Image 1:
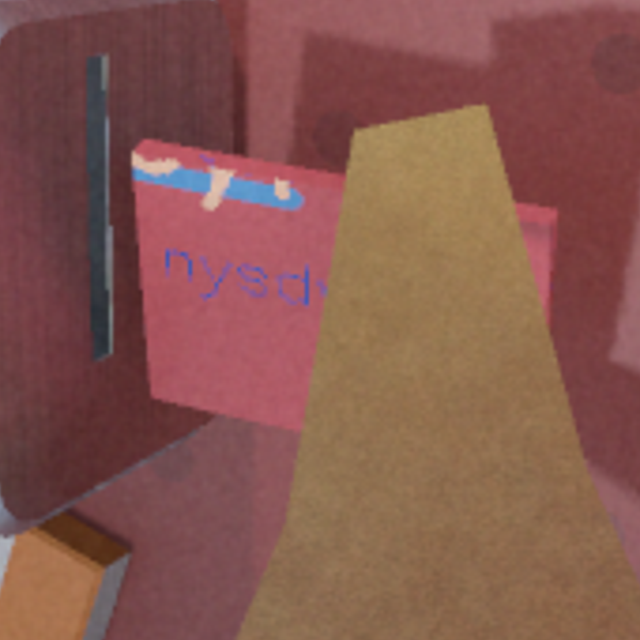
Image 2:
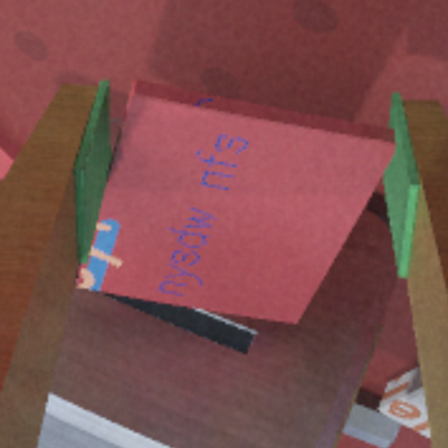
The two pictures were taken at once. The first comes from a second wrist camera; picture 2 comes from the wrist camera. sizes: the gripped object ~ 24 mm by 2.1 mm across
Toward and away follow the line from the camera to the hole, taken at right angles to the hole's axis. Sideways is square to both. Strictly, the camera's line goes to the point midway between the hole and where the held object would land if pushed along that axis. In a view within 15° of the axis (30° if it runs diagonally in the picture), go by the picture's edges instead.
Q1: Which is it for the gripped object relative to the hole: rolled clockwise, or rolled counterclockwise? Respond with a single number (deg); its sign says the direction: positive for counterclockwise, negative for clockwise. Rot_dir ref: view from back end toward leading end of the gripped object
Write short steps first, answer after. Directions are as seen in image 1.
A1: Across its leading end, its midline runs from (136, 144) to (154, 389)
Matched to the hole, that would run from (159, 127) to (133, 412)
So it's rolled about 20° counterclockwise
Answer: 20
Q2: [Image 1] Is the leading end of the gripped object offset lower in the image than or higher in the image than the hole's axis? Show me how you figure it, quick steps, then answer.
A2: Leading end at (145, 273), hole at (99, 210)
Gap along the axis ≈ 4.3 mm
Pushed straight in, it lands at (99, 267)
Its miss has a component of 56.1 px down in the image
Scale that way ≈ 12.36 px/mm
Offset = 56.1 / 12.36 = 4.5 mm
Answer: lower
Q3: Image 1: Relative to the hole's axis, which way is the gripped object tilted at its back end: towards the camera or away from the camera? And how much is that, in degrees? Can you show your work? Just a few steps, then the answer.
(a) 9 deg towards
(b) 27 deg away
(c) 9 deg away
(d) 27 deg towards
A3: Leading end at (145, 273)
10 mm back along its center line: (264, 298)
If it were straight, that would be at (259, 288)
The difference has a component of 8.5 px away from the camera
At about 5.8 px/mm, that's 8.5 / 5.8 = 1.5 mm
Its back end leans asin(1.5 / 10) = 9° that way, so its leading end points towards the camera
Answer: c
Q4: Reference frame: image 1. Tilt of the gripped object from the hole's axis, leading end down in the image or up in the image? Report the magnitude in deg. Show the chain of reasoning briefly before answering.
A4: Leading end at (145, 273)
10 mm back along its center line: (264, 298)
If it were straight, that would be at (259, 288)
The difference has a component of 10.5 px down in the image
At about 12.87 px/mm, that's 10.5 / 12.87 = 0.8 mm
Its back end leans asin(0.8 / 10) = 5° that way, so its leading end points up in the image
Answer: up, 5 deg
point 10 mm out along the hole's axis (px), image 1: (209, 223)
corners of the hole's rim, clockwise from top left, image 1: (87, 59), (106, 56), (111, 353), (93, 361)
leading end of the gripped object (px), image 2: (188, 299)
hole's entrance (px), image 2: (147, 300)
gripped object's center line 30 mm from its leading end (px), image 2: (262, 127)
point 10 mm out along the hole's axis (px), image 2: (150, 256)
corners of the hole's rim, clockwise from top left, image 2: (54, 247), (255, 333), (245, 353), (43, 265)
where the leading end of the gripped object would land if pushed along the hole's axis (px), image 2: (185, 317)
